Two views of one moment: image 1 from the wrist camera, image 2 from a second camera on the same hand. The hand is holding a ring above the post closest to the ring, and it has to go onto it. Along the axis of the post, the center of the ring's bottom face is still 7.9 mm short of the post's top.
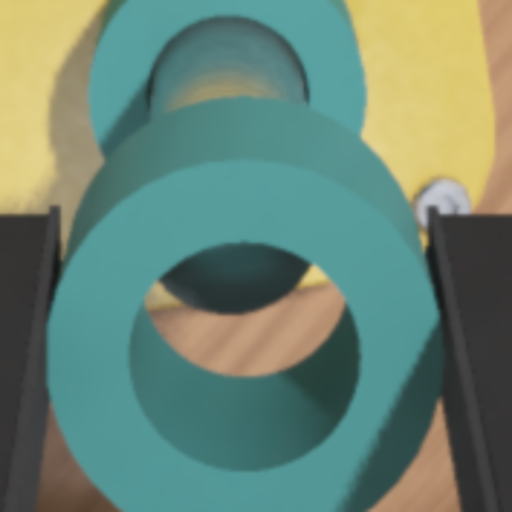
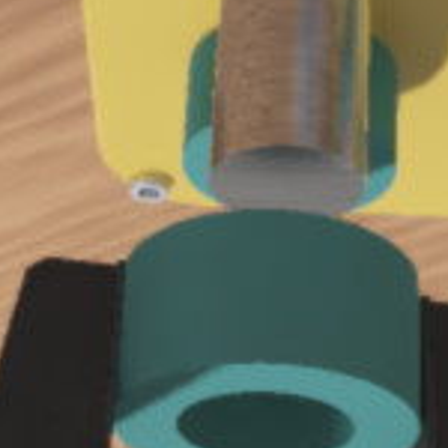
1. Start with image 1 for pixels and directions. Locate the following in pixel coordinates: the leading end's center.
(244, 272)

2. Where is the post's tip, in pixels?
(229, 224)

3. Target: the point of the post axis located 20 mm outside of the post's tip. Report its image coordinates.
(231, 359)

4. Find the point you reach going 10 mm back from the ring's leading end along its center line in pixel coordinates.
(244, 343)

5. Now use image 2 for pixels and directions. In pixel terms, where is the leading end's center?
(270, 277)

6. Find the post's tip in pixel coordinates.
(286, 185)

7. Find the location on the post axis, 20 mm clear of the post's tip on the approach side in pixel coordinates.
(275, 433)

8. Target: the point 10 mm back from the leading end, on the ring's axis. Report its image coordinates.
(266, 404)

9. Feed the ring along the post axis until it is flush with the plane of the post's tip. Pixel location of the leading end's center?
(275, 184)

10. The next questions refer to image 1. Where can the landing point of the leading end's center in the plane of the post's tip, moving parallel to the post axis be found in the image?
(243, 224)

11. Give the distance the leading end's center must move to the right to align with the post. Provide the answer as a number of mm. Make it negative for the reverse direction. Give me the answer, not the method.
-0.9

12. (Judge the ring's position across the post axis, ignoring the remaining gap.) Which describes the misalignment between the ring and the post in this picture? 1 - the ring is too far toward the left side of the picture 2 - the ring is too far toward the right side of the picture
2

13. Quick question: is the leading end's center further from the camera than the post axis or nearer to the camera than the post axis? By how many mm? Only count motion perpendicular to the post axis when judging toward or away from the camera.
0.0 mm
